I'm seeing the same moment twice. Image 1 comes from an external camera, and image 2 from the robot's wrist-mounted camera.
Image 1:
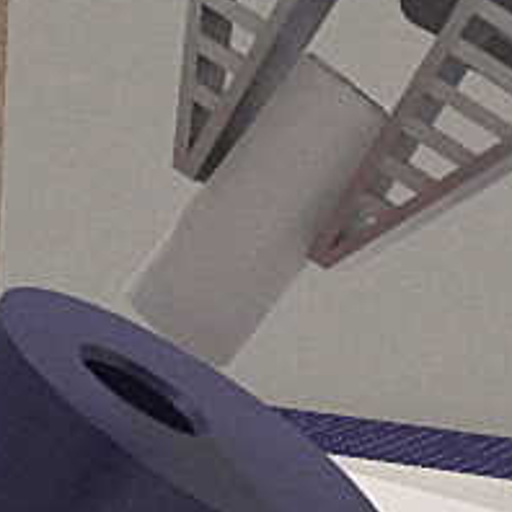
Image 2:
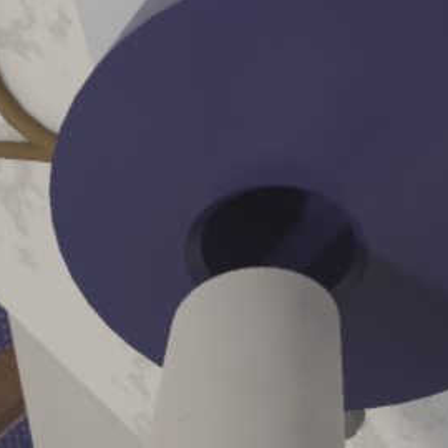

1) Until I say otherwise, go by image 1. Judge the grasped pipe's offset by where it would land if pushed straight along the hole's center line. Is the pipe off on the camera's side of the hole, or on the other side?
the camera's side

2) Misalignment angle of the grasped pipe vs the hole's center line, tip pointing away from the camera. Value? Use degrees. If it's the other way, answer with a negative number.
1
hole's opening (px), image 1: (145, 389)
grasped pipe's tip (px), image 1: (176, 326)
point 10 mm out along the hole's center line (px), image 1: (175, 343)
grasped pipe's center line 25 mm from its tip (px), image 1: (263, 215)
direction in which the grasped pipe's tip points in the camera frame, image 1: [-0.61, 0.77, 0.20]
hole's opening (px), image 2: (278, 257)
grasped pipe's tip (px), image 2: (257, 329)
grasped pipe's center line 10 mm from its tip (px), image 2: (252, 391)
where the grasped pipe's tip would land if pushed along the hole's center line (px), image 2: (269, 263)
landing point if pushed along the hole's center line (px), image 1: (136, 386)
